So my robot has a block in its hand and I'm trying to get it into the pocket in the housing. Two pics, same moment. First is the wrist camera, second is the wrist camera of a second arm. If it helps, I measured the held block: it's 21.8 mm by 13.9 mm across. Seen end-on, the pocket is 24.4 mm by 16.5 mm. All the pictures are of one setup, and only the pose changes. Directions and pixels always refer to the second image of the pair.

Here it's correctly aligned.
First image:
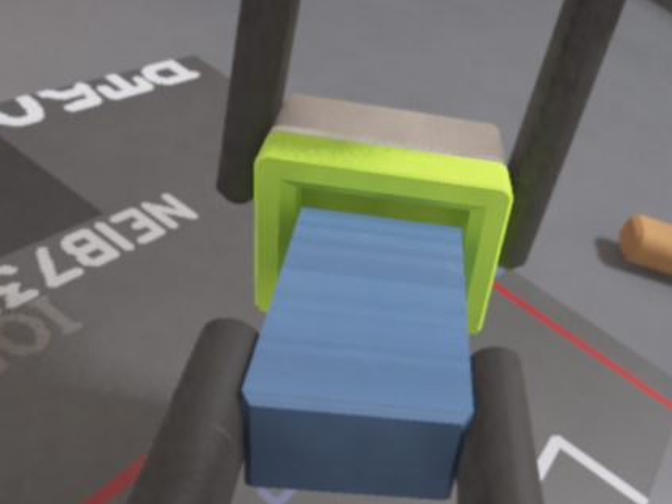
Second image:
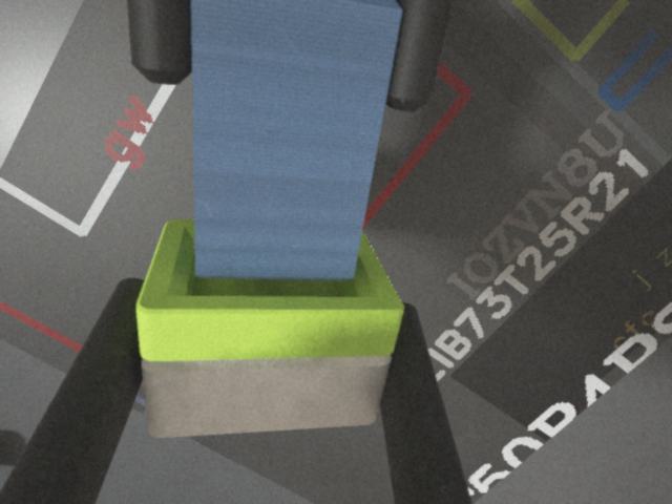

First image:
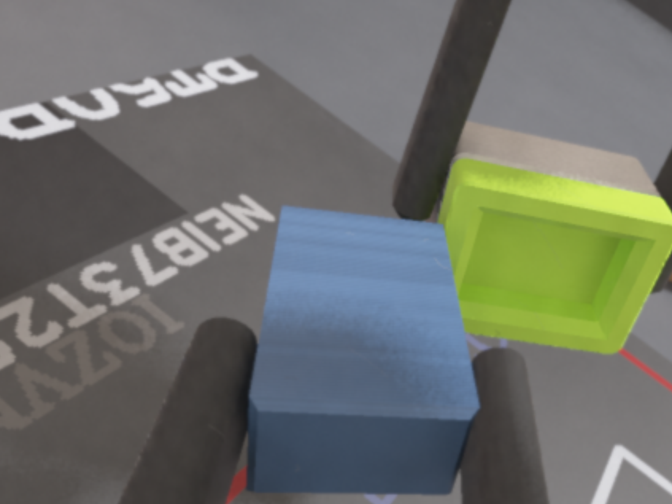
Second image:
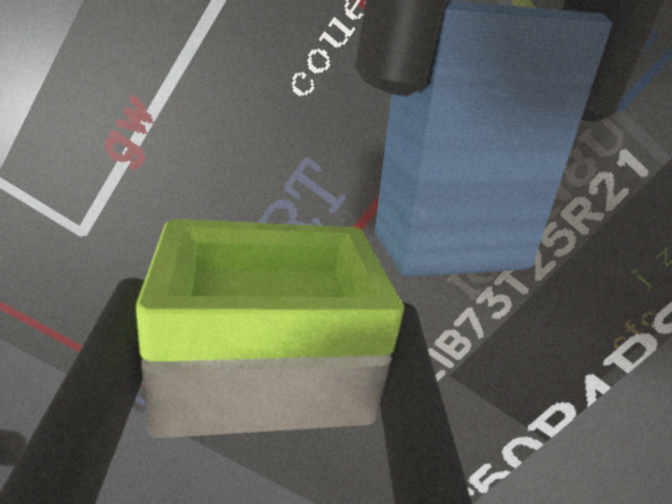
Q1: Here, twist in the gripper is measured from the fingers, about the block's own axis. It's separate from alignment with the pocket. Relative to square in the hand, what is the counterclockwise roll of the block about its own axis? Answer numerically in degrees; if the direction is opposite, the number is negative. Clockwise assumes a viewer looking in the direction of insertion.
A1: -2.2
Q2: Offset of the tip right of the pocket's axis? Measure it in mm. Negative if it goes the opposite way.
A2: 27.2
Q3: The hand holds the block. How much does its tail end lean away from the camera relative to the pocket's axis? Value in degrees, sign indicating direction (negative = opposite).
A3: -1.5
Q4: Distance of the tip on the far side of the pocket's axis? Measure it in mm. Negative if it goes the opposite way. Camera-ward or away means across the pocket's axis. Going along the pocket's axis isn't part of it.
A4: 9.6
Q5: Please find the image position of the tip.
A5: (448, 254)
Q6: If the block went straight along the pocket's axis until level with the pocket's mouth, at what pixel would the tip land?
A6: (445, 263)
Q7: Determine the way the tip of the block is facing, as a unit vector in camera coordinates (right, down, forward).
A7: [-0.07, 0.88, 0.48]

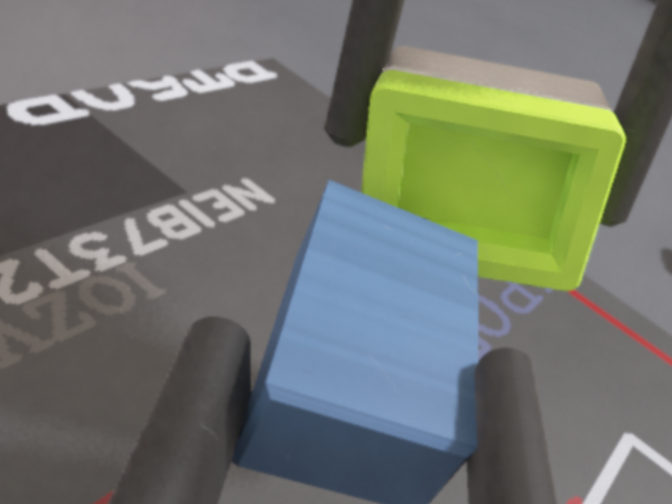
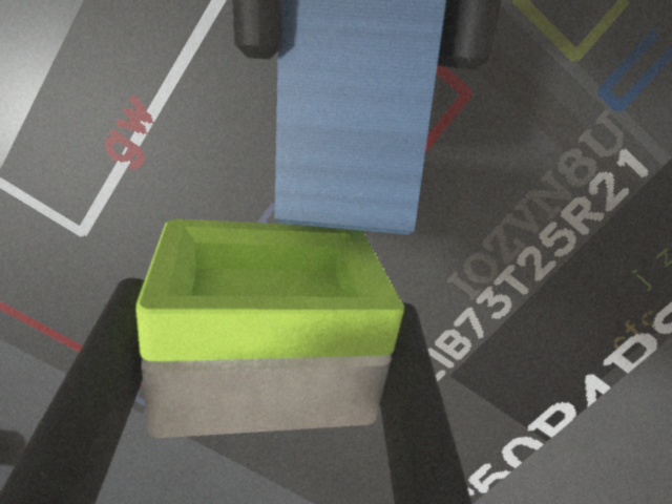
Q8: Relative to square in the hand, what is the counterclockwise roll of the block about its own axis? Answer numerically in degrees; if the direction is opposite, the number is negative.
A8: -16.4
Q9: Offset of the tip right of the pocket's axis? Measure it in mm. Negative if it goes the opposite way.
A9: 10.8
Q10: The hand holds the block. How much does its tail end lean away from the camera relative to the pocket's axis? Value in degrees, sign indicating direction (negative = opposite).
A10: 7.6
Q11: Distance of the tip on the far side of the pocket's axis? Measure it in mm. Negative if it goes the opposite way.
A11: 10.0
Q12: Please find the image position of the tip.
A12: (346, 218)
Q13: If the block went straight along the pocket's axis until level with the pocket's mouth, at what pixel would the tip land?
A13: (342, 239)
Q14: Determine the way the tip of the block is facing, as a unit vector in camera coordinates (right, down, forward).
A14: [-0.07, 0.94, 0.34]

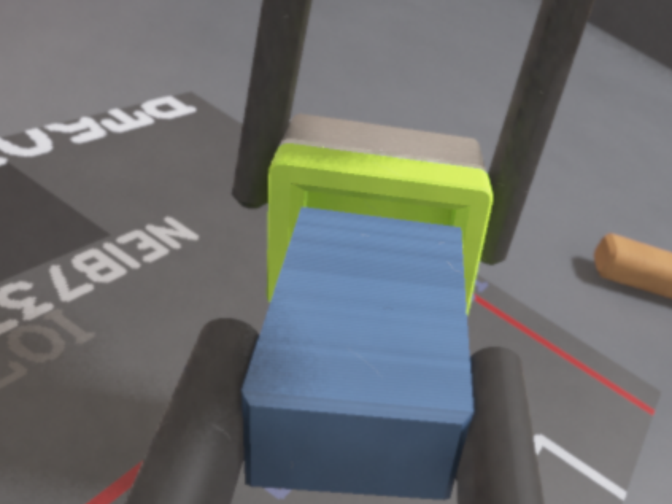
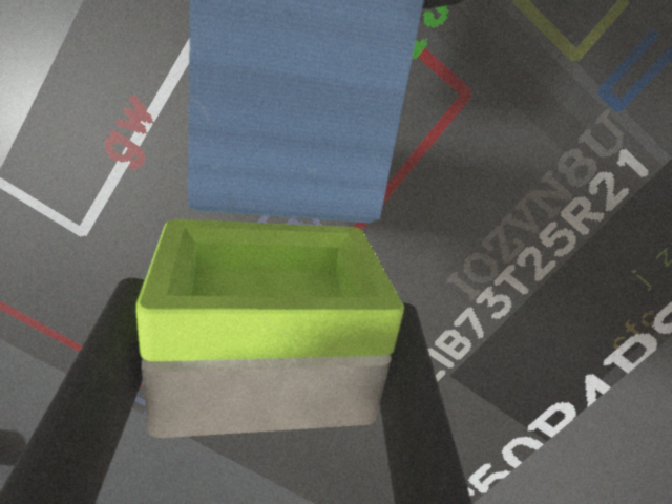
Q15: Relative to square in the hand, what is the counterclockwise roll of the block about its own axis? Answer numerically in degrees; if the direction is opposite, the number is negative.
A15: 0.1
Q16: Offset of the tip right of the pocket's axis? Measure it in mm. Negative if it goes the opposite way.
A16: 0.5
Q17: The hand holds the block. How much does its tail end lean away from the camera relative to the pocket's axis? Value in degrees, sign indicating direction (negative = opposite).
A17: 3.7
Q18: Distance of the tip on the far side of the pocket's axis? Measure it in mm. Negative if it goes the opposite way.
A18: -6.2
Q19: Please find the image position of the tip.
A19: (282, 200)
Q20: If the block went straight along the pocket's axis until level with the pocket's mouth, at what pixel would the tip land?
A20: (275, 280)
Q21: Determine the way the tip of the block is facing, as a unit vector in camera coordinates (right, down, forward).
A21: [-0.15, 0.90, 0.40]

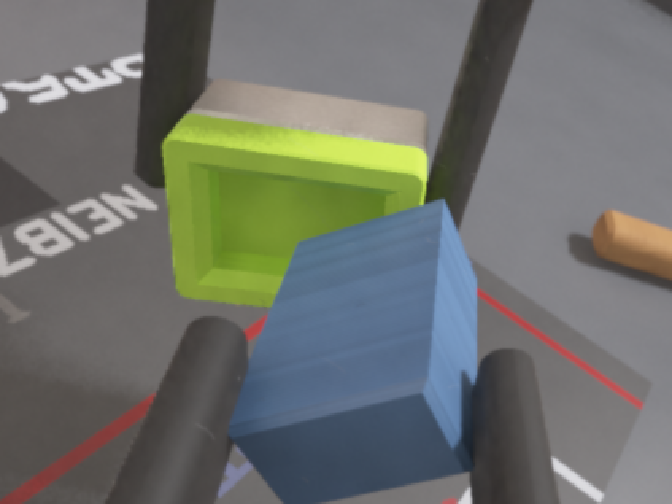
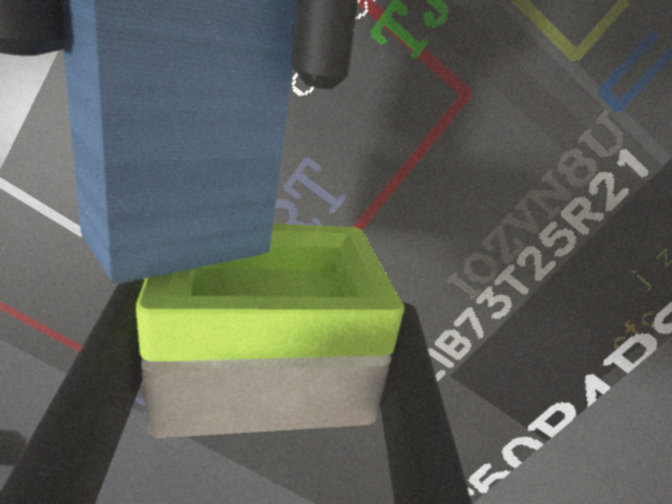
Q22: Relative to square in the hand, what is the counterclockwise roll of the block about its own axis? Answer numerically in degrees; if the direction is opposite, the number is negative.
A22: 29.0
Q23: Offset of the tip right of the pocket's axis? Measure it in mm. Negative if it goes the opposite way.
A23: -13.8
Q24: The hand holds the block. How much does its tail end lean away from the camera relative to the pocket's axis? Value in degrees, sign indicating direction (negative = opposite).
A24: 0.0
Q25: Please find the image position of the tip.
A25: (178, 247)
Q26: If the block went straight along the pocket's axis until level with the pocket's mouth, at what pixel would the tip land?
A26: (179, 257)
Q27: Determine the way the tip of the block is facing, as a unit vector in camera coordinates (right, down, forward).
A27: [-0.18, 0.87, 0.45]

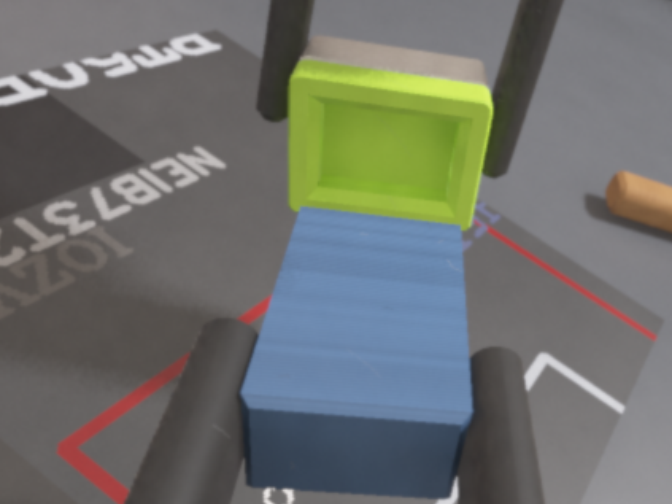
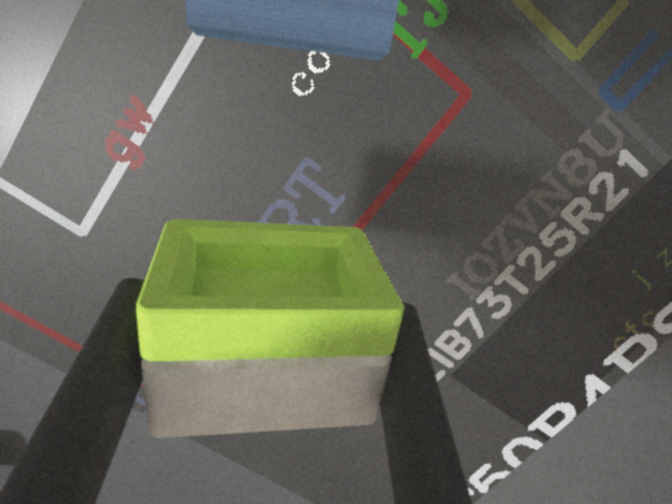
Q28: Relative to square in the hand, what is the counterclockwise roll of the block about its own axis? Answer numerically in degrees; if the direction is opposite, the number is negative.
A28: 0.8
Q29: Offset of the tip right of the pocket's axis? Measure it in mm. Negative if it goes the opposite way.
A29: -0.6
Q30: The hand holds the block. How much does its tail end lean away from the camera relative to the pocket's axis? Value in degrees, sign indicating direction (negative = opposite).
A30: 0.3
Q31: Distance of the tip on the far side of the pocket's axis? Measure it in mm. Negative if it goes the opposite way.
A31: 0.1
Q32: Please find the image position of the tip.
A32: (286, 45)
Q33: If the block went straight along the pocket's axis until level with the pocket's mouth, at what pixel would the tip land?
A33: (270, 258)
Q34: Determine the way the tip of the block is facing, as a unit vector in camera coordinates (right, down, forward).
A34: [-0.14, 0.88, 0.46]
